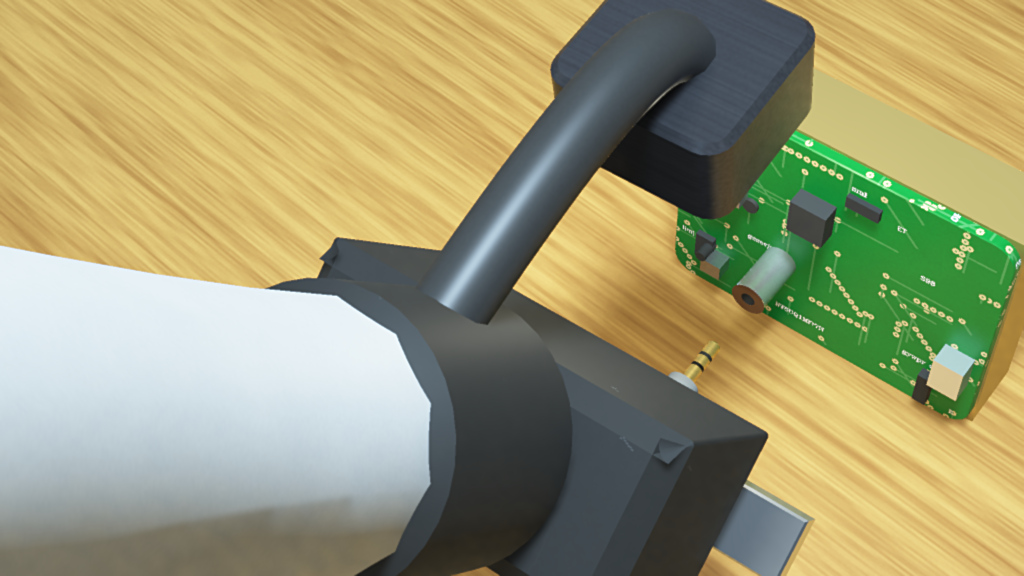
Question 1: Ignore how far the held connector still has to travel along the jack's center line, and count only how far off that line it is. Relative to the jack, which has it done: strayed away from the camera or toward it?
away
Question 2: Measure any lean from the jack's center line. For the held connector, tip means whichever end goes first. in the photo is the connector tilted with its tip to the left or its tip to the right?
left
